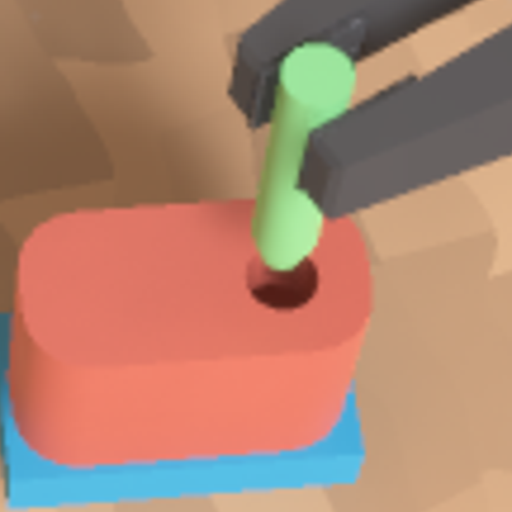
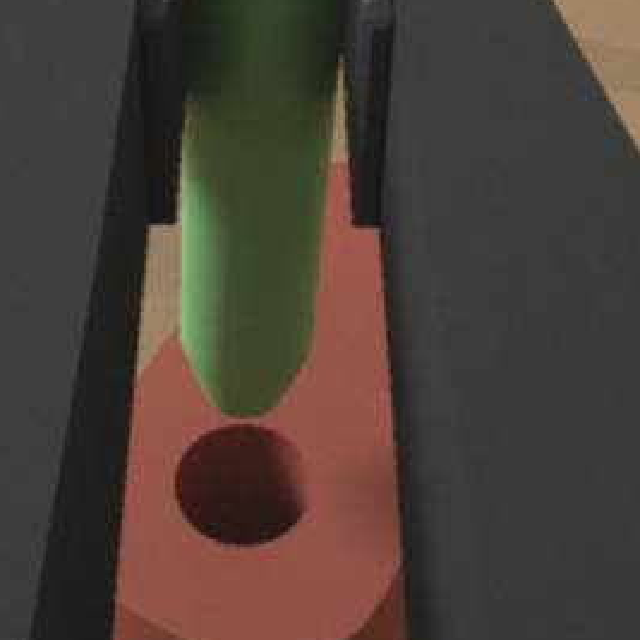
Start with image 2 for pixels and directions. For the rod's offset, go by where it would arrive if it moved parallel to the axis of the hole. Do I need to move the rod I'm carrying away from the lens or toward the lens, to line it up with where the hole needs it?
I need to move it toward the lens.
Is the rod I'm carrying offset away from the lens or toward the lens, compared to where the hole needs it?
It's offset away from the lens.
